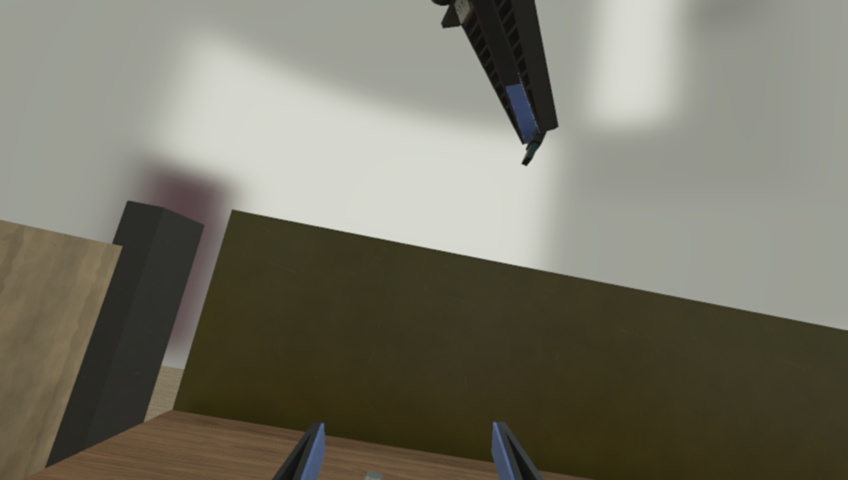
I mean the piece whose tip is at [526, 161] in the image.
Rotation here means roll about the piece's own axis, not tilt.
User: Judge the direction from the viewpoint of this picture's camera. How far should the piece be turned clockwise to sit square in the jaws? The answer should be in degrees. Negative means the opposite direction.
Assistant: 13.7
